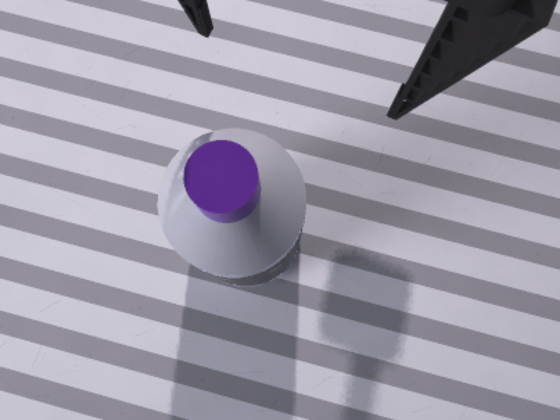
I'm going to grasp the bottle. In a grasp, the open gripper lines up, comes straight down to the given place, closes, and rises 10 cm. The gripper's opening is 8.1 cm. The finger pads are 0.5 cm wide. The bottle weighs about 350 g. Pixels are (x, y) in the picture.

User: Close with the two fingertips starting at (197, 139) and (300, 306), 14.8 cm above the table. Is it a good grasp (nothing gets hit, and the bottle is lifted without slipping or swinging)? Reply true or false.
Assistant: true
